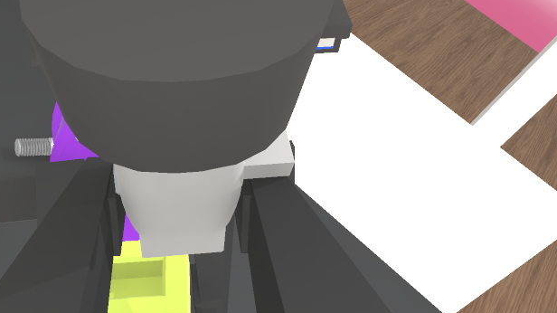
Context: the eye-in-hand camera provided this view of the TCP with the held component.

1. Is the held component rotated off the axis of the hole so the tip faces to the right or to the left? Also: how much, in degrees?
Left, 3 degrees

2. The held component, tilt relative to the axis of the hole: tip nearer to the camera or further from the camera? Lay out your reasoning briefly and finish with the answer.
Tip at [181, 237]
50 mm back along its center line: [177, 67]
If it were straight, that would be at [151, 41]
The difference has a component of 27.3 px nearer to the camera
At about 3.54 px/mm, that's 27.3 / 3.54 = 7.7 mm
Its tail end leans asin(7.7 / 50) = 9° that way, so its tip points further from the camera
Answer: Further

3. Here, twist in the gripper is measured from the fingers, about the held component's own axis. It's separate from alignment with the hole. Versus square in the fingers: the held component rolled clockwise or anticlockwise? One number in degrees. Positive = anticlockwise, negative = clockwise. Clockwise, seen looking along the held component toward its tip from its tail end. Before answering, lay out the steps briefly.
Across its tip, its midline runs from [143, 240] to [218, 234]
Square in the fingers, that would run from [143, 238] to [219, 236]
So it's rolled about 4° anticlockwise
Answer: 4

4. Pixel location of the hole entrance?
[123, 277]

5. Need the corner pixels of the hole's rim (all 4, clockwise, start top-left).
[87, 263], [162, 257], [161, 292], [82, 298]

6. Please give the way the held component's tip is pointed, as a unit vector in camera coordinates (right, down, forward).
[0.00, 0.61, 0.79]

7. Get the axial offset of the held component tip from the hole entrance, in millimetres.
12.3 mm

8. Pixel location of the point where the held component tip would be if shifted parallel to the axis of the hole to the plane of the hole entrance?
[186, 270]
